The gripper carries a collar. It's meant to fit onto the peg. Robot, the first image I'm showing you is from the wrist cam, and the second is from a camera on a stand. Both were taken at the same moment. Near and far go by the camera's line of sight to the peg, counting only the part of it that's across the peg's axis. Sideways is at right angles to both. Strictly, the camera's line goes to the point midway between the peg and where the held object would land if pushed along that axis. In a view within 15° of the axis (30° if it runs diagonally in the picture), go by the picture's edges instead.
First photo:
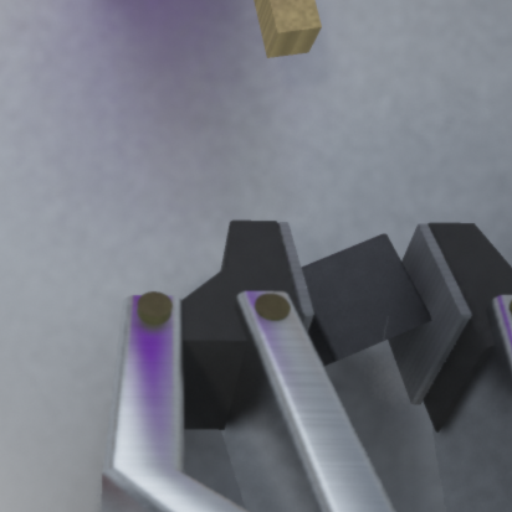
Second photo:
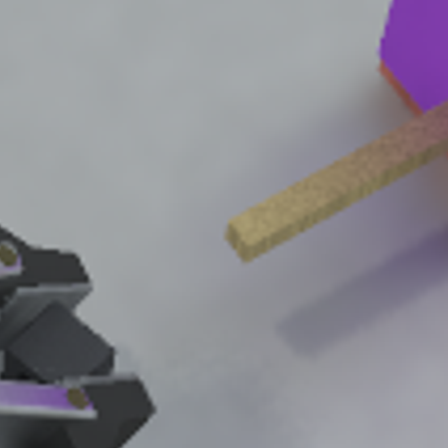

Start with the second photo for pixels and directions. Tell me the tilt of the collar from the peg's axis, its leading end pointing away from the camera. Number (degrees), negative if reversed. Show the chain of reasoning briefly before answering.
If it were straight, the collar would be seen about 72° from end-on
It's seen about 68° from end-on
Its back end leans 72 - 68 = 4° towards the camera, so its leading end points away from the camera
So: 4
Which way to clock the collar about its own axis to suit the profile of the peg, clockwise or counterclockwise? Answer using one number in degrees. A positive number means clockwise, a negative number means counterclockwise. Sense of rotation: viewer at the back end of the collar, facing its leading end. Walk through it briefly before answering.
Across its leading end, its midline runs from [52, 317] to [113, 368]
Matched to the peg, that would run from [52, 317] to [113, 368]
So it's rolled about 0°
So: 0
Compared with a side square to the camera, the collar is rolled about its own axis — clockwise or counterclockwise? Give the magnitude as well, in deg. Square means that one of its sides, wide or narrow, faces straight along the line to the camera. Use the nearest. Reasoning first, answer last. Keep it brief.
Across its leading end, its midline runs from [52, 317] to [113, 368]
Square to the camera, that would run from [54, 312] to [111, 373]
So it's rolled about 17° counterclockwise
So: counterclockwise, 17 degrees
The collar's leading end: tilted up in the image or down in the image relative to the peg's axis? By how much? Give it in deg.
up, 14 degrees
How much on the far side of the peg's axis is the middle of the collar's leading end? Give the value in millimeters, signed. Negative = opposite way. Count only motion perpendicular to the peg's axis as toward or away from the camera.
8.0
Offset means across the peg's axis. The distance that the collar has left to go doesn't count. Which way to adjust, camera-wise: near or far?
Near.
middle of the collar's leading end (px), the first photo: [322, 265]
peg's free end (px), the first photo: [293, 43]
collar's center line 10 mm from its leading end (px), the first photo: [351, 322]
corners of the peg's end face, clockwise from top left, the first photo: [277, 33], [321, 27], [308, 52], [267, 58]
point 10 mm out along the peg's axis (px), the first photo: [307, 99]
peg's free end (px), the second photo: [236, 242]
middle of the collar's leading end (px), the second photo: [83, 343]
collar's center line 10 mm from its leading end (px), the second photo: [48, 376]
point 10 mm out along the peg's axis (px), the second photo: [194, 265]
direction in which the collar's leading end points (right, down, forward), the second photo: [0.68, -0.60, 0.42]
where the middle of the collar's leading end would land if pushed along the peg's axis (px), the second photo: [230, 261]
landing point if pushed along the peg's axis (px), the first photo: [277, 72]
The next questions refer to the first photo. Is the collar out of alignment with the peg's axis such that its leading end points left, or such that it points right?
left
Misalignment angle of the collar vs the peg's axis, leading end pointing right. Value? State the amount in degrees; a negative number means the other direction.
-13
